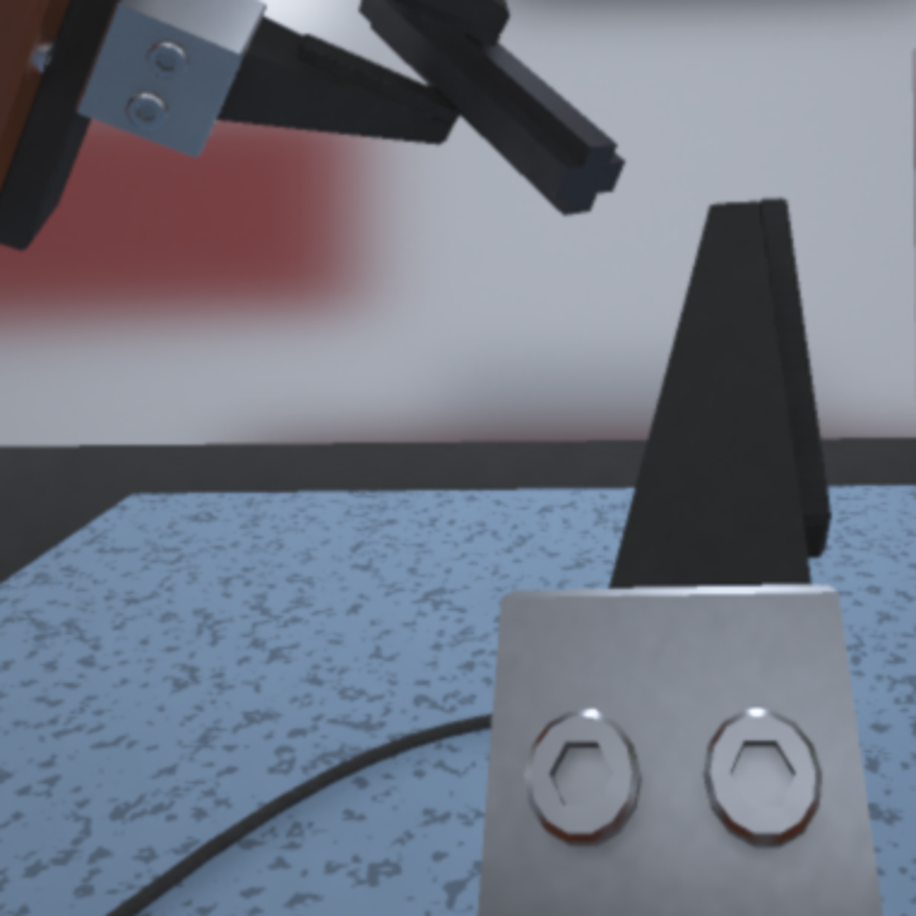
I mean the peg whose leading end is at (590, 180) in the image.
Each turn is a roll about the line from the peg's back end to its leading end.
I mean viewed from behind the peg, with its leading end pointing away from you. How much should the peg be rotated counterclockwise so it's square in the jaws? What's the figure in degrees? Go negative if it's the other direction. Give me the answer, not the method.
11
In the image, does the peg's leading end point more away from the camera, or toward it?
Toward
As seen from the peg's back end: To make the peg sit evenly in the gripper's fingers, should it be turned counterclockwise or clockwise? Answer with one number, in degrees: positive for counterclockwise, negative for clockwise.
11
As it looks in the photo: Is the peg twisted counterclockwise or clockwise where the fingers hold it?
Counterclockwise
